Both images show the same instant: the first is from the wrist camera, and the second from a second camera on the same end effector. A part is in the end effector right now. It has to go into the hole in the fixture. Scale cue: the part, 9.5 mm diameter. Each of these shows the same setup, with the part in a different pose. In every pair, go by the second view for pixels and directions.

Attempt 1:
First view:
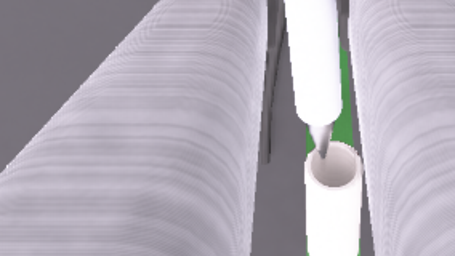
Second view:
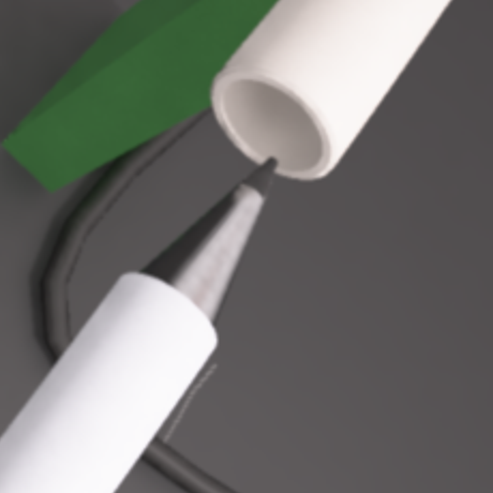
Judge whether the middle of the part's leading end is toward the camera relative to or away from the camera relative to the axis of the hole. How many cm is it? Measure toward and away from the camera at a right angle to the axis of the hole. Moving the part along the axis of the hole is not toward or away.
away, 0.2 cm
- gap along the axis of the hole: 0.2 cm

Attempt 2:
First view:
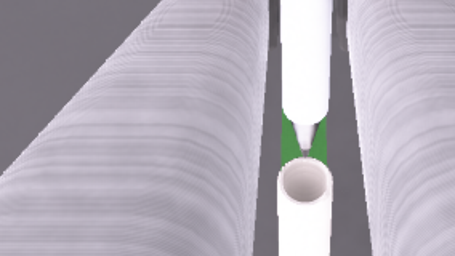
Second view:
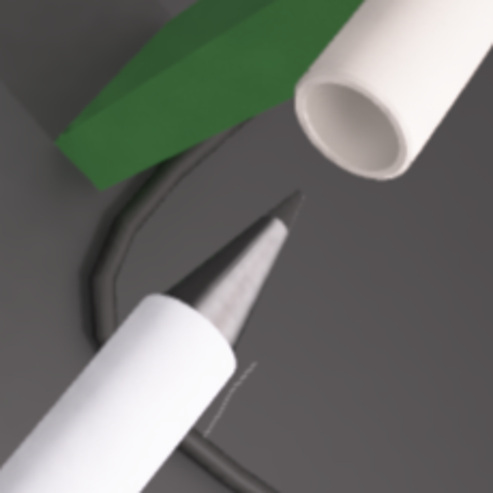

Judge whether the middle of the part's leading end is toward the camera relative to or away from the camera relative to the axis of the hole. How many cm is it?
0.0 cm
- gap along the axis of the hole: 1.0 cm

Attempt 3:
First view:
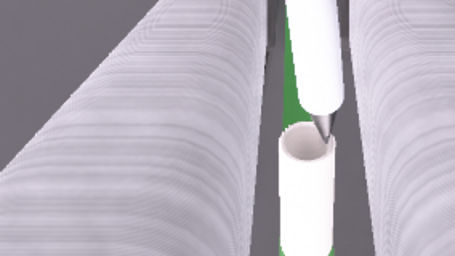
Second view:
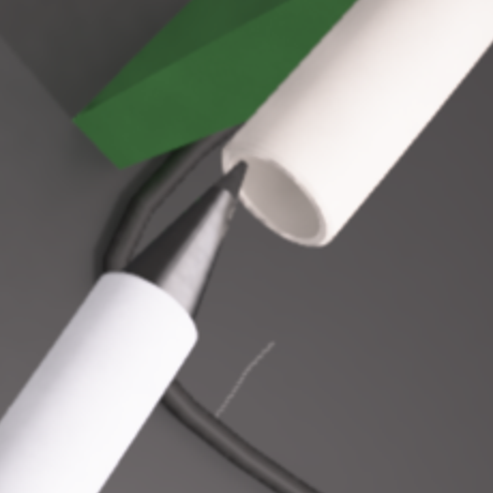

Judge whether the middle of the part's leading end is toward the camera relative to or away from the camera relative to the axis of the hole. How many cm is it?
toward, 0.1 cm
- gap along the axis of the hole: 0.0 cm

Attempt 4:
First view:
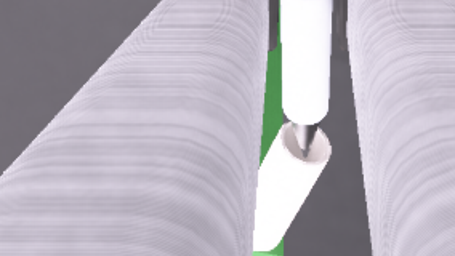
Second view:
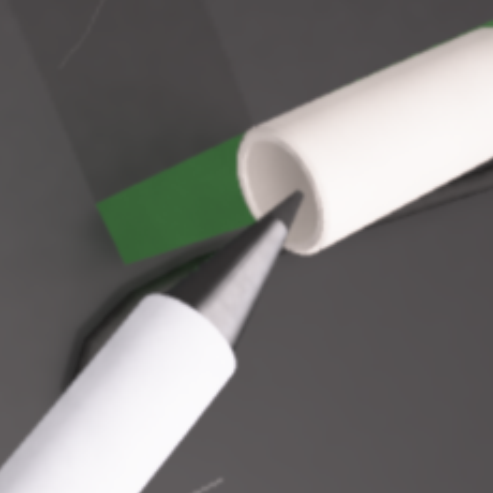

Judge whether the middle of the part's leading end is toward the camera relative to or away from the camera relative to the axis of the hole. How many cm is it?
toward, 0.5 cm
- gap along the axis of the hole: 0.1 cm

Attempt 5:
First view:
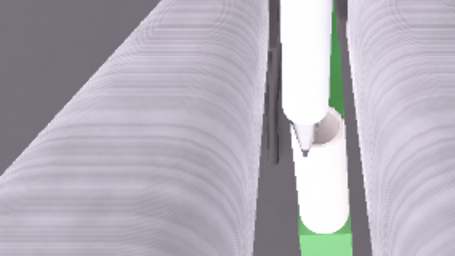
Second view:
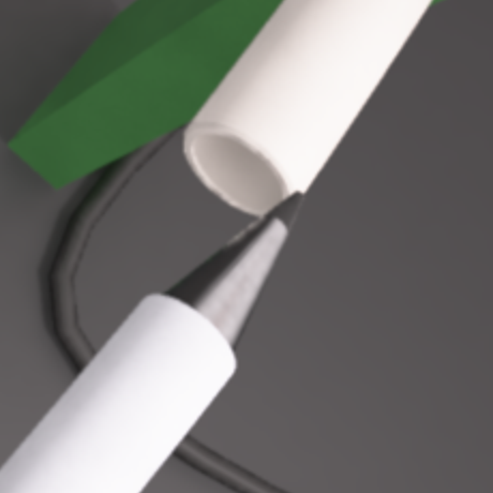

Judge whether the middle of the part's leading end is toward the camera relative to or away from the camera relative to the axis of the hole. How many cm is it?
toward, 0.8 cm
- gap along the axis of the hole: 0.3 cm
